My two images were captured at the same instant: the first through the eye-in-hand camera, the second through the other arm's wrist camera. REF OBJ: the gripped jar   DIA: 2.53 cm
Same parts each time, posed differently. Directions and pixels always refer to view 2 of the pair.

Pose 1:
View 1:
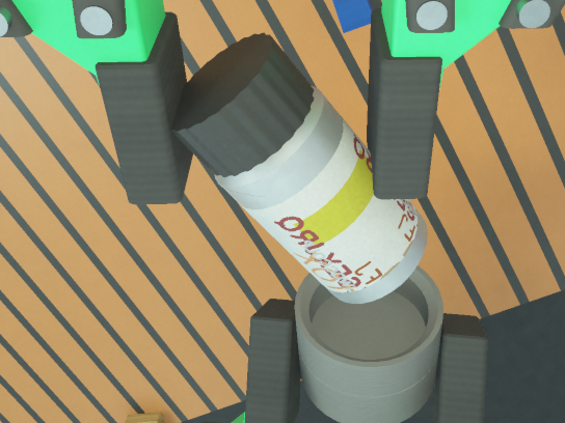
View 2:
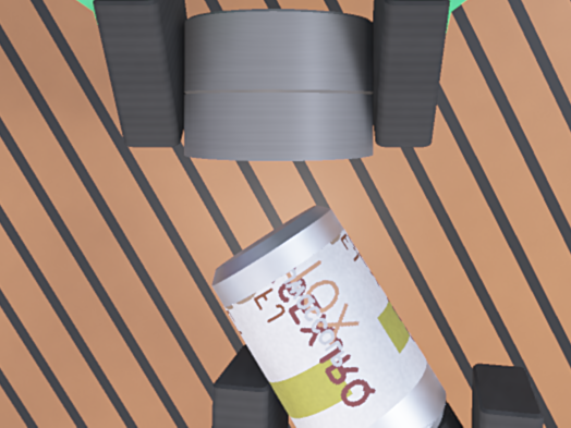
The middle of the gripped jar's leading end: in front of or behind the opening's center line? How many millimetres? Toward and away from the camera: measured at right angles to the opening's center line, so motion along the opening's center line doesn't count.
0 mm
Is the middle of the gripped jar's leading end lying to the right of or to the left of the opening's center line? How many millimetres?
Left, 2 mm
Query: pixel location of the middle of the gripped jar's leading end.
(266, 236)
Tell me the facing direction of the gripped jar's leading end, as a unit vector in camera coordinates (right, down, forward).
[-0.53, -0.84, 0.09]

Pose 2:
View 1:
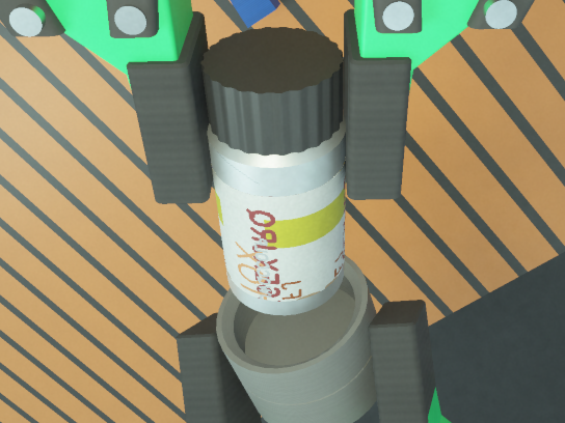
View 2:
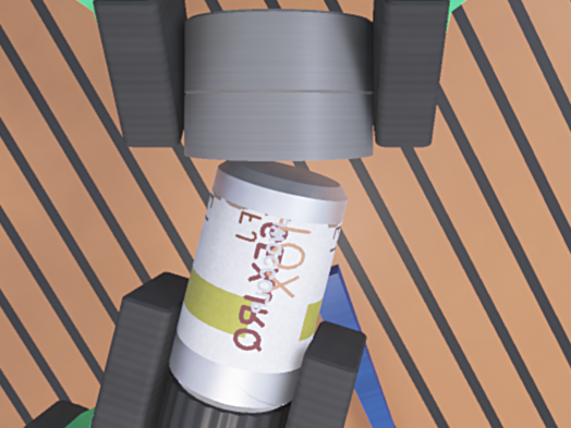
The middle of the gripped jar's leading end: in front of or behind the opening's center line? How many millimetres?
Behind, 5 mm
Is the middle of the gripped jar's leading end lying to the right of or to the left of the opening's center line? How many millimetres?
Right, 1 mm
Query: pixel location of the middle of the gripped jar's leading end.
(285, 171)
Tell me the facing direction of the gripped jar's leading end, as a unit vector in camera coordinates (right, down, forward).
[0.25, -0.97, -0.02]

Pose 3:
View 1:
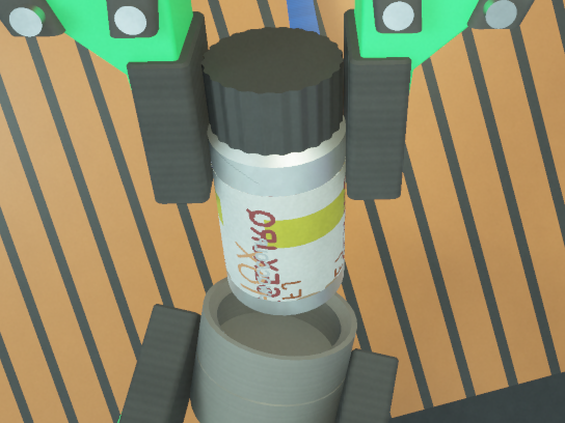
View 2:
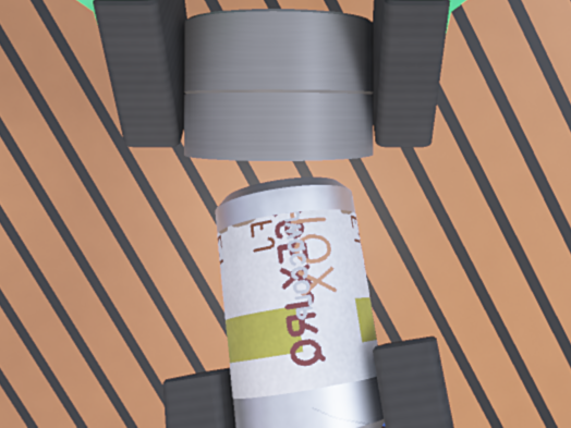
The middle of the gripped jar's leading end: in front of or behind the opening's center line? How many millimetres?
Behind, 2 mm
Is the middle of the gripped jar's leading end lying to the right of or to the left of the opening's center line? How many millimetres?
Right, 1 mm
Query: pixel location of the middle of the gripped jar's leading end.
(282, 192)
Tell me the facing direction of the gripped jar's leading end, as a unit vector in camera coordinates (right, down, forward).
[-0.15, -0.93, 0.33]

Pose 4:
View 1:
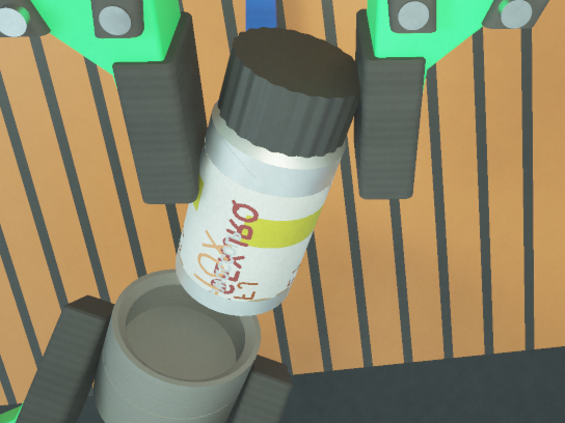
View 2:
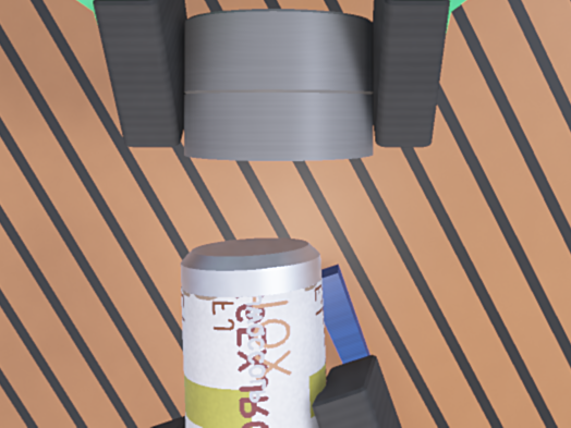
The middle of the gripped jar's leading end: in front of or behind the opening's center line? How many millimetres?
Behind, 1 mm
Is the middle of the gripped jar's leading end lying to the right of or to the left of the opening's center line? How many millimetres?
Left, 5 mm
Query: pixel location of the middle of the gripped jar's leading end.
(250, 246)
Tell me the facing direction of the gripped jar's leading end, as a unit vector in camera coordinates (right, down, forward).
[-0.05, -1.00, 0.06]

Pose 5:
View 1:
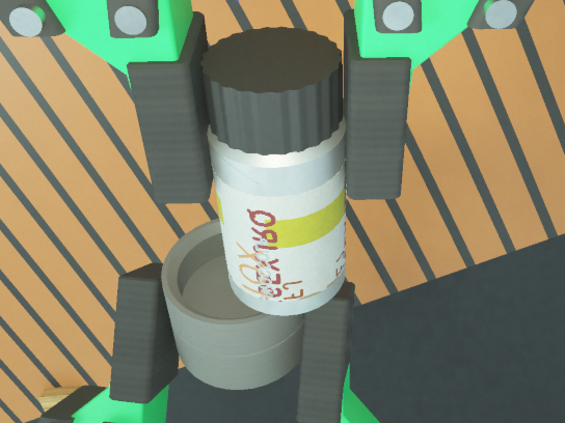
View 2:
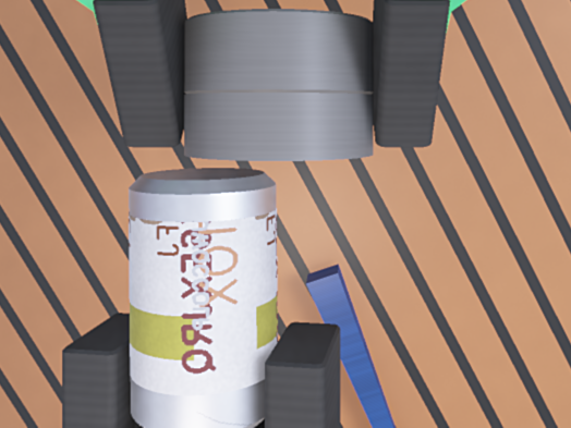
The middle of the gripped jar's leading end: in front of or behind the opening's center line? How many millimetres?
In front, 3 mm
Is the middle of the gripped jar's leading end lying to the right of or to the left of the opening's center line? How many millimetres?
Left, 13 mm
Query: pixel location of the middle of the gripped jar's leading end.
(203, 173)
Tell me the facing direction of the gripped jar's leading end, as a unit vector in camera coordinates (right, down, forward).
[-0.01, -1.00, 0.00]
